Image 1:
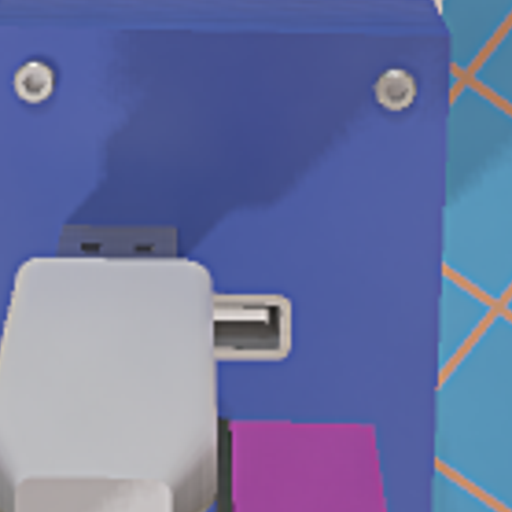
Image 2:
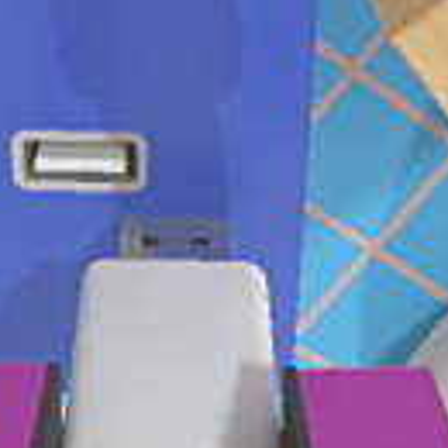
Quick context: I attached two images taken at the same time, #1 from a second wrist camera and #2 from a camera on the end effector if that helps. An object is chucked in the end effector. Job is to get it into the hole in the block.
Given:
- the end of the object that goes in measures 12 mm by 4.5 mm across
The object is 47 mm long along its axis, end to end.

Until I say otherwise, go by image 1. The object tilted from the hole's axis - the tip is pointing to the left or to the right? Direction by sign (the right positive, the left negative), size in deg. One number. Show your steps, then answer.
Tip at [119, 246]
30 mm back along its center line: [104, 393]
If it were straight, that would be at [102, 400]
The difference has a component of 2.0 px to the right
At about 11.87 px/mm, that's 2.0 / 11.87 = 0.2 mm
Its tail end leans asin(0.2 / 30) = 0° that way
Answer: 0
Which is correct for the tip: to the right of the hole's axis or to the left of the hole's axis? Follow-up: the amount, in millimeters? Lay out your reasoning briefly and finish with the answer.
Tip at [119, 246], hole at [220, 325]
Gap along the axis ≈ 0.2 mm
Pushed straight in, it lands at [119, 245]
Its miss has a component of 103.6 px to the left
Scale that way ≈ 9.72 px/mm
Offset = 103.6 / 9.72 = 10.7 mm
Answer: Left, 10.7 mm
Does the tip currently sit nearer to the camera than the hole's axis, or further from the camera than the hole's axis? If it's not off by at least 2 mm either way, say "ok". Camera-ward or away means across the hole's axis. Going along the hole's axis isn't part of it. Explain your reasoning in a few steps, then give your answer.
Image 1: tip at [119, 246], hole at [220, 325]
Image 2: tip at [175, 232], hole at [79, 161]
Let g be the gap along the axis, d the offset away from image 1's camera, and s the offset to the right in image 1
s ≈ -10.7 mm
In image 1 it looks -7.9 mm out along the axis: 0.45 g + 0.89 d + 0.06 s = -7.9
In image 2 it looks 6.0 mm out along the axis: 0.45 g - 0.88 d + 0.14 s = 6.0
Solving: g = 0.4 mm, d = -8.3 mm
Answer: Nearer
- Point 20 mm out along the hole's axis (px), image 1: [223, 431]
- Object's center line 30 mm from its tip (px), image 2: [172, 403]
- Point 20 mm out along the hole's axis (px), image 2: [63, 256]
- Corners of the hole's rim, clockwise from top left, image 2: [21, 139], [137, 141], [137, 182], [23, 180]
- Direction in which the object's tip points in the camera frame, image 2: [0.00, -0.42, 0.91]
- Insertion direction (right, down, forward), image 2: [-0.01, -0.40, 0.92]
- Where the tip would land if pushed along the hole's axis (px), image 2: [175, 231]
